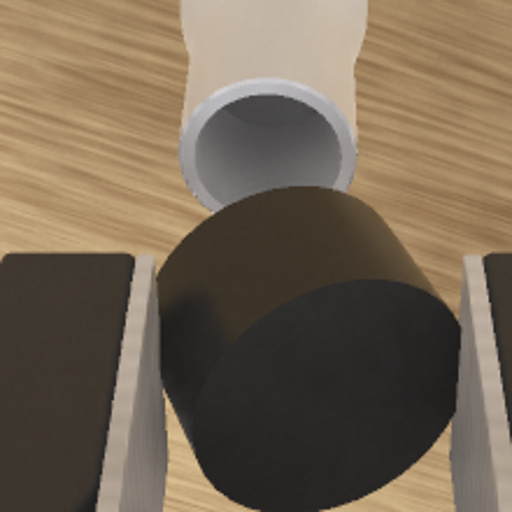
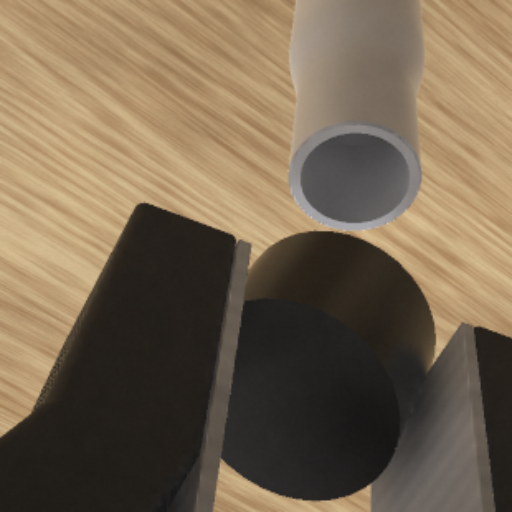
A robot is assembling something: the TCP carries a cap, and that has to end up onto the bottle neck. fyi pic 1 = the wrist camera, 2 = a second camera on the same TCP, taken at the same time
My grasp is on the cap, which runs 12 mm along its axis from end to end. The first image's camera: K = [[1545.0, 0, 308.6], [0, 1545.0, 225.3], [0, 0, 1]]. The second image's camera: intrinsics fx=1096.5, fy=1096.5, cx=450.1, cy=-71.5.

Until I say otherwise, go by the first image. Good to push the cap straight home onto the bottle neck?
No. Tilt the cap's back end 21° left, pivoting on its leading end. Shift the cap 0.0009 m left and 0.0014 m away from the camera. Then guide it straight on.
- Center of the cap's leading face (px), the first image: (274, 300)
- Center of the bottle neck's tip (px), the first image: (268, 158)
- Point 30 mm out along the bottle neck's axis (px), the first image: (258, 390)
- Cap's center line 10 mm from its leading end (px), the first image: (323, 384)
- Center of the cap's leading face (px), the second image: (337, 322)
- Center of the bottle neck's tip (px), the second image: (355, 178)
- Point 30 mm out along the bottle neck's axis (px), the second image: (351, 383)
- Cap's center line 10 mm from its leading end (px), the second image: (298, 387)
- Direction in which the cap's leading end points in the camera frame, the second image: [0.25, -0.23, 0.94]
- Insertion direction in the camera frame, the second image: [-0.07, -0.40, 0.91]
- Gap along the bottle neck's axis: 0.0216 m
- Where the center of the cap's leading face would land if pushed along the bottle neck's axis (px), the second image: (342, 184)
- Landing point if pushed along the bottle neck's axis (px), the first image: (279, 144)
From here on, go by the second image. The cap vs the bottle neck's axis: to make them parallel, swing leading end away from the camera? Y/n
No
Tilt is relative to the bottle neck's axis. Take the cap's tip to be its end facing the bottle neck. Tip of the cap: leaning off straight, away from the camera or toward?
Away
